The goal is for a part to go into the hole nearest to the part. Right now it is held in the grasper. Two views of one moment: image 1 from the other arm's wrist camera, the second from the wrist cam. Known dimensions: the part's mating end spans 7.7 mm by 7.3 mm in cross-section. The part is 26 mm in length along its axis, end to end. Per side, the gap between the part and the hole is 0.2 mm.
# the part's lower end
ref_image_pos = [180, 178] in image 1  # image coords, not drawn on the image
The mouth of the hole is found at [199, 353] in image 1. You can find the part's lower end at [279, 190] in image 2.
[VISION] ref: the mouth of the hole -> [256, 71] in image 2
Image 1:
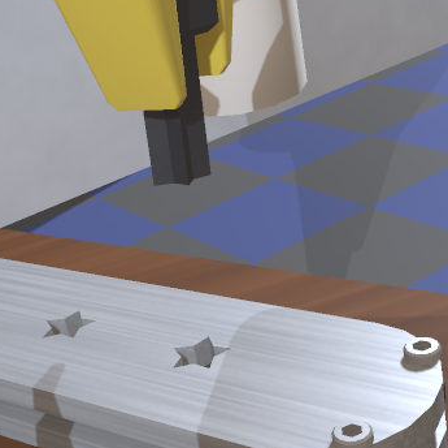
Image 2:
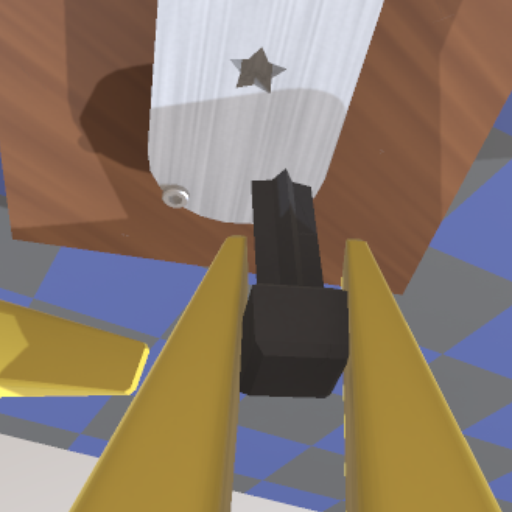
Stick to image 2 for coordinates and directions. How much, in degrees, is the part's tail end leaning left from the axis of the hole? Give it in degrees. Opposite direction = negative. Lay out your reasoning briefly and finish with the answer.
Tip at [279, 190]
20 mm back along its center line: [291, 325]
If it were straight, that would be at [272, 323]
The difference has a component of 19.3 px right
At about 9.27 px/mm, that's 19.3 / 9.27 = 2.1 mm
Its tail end leans asin(2.1 / 20) = 6° that way, so its tip points left
So: -6
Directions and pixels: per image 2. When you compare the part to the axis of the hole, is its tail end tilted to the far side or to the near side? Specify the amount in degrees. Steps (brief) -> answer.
If it were straight, the part would be seen about 46° from end-on
It's seen about 47° from end-on
Its tail end leans 47 - 46 = 1° to the far side, so its tip points to the near side
So: 1° to the far side
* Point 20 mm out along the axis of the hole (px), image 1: [170, 222]
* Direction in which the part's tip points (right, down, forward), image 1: [0.11, 0.91, 0.40]
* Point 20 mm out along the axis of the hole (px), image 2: [247, 165]
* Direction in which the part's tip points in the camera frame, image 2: [-0.07, -0.75, 0.65]
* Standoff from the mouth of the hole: 24.3 mm
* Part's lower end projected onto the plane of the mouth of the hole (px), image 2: [285, 73]
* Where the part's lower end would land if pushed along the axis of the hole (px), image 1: [212, 337]
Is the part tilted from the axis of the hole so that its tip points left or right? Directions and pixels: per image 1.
Left
